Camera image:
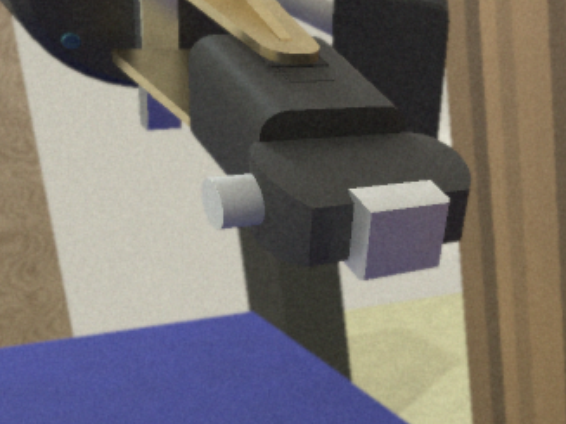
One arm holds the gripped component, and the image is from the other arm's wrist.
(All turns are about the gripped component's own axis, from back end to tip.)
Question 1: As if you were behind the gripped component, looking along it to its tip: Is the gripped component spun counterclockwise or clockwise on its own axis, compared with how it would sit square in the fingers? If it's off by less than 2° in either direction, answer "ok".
ok
